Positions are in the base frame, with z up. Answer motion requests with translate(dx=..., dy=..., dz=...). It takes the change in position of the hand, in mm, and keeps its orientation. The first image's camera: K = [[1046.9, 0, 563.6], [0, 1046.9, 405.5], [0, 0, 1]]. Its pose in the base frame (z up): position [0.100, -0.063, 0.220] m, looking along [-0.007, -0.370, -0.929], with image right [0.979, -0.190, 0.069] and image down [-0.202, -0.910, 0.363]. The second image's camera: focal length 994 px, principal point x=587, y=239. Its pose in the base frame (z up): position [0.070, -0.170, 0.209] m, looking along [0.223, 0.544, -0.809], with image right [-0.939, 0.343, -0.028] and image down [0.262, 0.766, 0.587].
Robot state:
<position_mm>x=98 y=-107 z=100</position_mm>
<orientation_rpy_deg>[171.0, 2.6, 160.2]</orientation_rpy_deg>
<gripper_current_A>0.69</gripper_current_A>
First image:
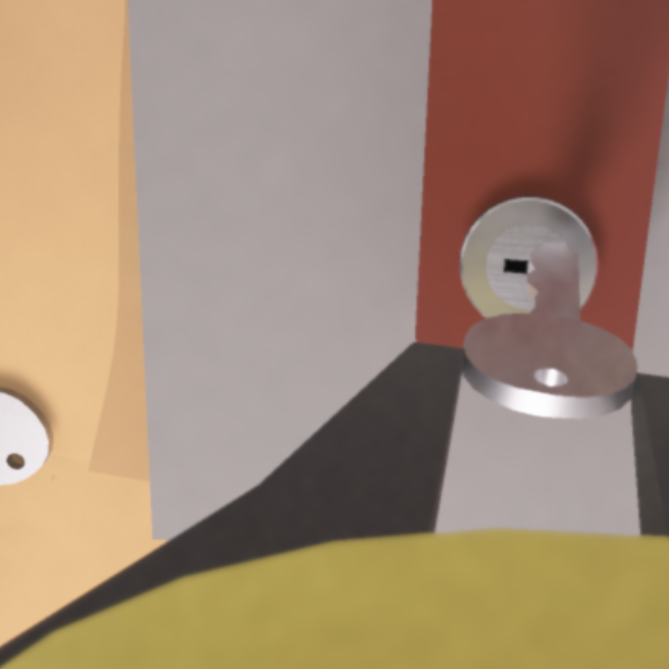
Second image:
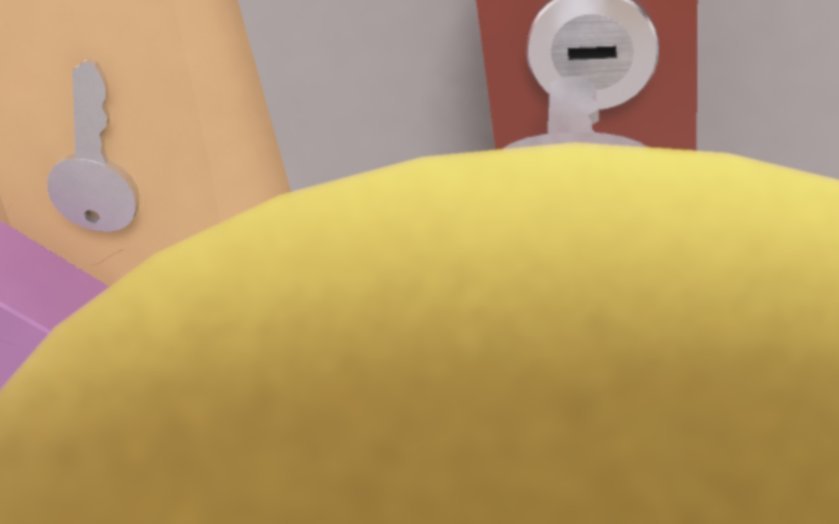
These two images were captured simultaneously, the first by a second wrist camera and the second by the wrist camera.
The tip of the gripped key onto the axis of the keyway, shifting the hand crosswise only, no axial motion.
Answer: translate(dx=-4, dy=-3, dz=0)
